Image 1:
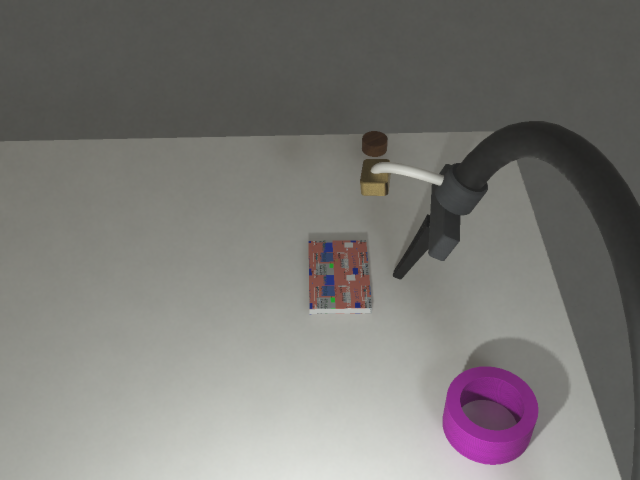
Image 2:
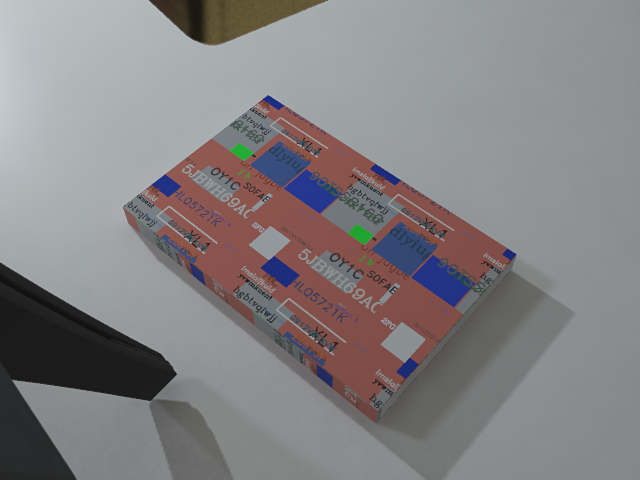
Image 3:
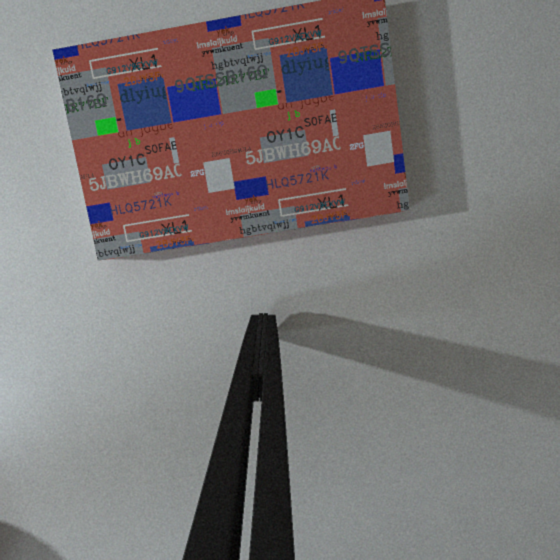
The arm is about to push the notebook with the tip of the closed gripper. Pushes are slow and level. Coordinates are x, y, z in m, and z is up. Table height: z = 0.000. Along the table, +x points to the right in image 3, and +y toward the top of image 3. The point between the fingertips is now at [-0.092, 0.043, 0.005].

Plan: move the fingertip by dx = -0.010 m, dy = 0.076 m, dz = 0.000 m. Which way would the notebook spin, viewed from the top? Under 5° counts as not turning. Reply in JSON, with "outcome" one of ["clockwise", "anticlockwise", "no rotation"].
{"outcome": "no rotation"}

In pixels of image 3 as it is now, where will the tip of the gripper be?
[239, 152]

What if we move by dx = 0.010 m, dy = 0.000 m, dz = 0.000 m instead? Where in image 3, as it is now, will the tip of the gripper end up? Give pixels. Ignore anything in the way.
[287, 325]

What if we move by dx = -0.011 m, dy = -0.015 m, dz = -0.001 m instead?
[240, 356]

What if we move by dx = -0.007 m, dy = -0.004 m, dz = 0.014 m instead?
[244, 341]
